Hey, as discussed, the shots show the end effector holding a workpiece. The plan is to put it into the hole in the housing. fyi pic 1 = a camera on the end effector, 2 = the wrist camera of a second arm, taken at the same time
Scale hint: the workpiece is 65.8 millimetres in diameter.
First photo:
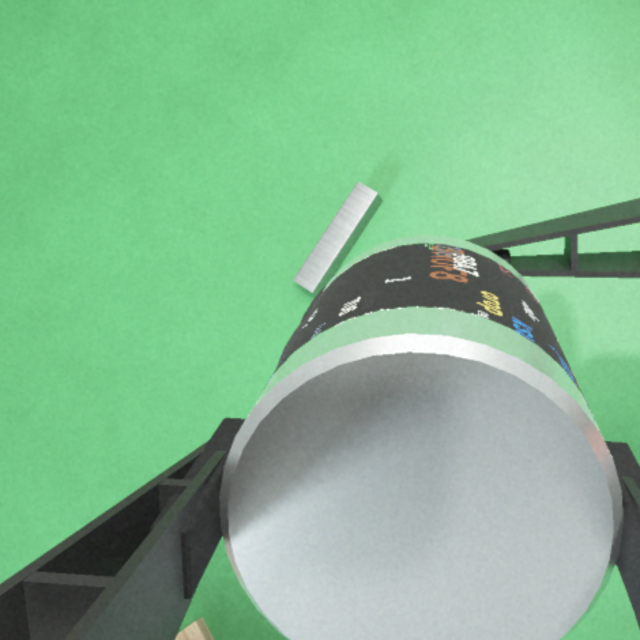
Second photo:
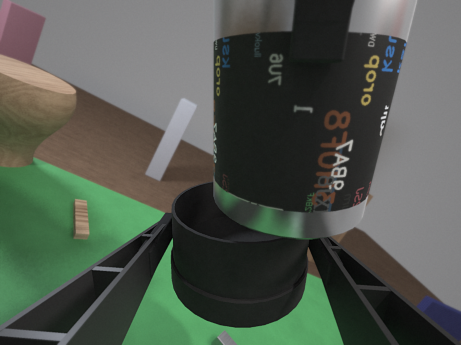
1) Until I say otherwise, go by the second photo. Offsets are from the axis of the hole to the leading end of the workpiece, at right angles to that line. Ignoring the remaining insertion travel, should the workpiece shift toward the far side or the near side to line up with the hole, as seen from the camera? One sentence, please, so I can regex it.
It should shift toward the far side.
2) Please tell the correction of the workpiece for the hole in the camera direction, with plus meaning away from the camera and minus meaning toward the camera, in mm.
+10 mm
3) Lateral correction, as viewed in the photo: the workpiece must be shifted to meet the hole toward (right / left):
Left
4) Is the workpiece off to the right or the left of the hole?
It's off to the right.
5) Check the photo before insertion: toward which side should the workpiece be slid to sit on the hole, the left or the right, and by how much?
The left, 21 mm
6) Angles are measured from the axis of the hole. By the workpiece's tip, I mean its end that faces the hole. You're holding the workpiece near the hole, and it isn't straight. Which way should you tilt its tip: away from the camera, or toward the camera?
toward
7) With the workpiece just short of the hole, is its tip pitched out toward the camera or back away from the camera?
Back away from the camera
